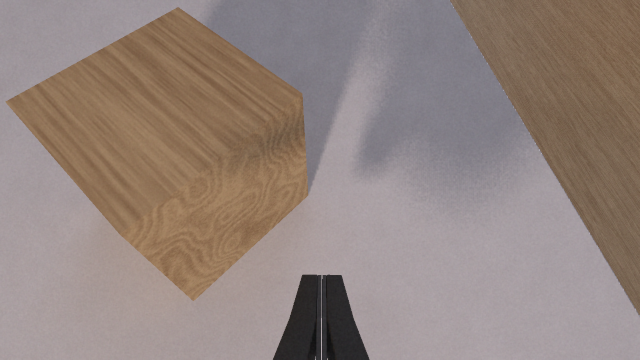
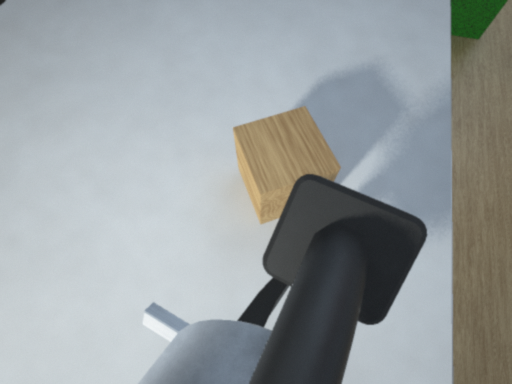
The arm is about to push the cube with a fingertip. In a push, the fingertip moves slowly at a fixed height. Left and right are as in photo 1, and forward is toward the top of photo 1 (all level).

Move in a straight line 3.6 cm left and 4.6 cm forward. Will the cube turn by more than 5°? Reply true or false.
true

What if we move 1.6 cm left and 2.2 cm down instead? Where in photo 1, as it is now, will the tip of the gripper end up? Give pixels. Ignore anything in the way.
(272, 309)

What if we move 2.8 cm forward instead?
(321, 201)

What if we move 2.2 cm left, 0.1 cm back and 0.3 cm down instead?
(244, 297)

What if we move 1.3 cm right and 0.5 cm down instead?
(366, 295)

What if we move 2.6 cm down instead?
(321, 312)

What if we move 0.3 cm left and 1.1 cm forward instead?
(310, 252)

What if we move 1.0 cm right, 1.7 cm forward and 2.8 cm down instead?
(349, 265)
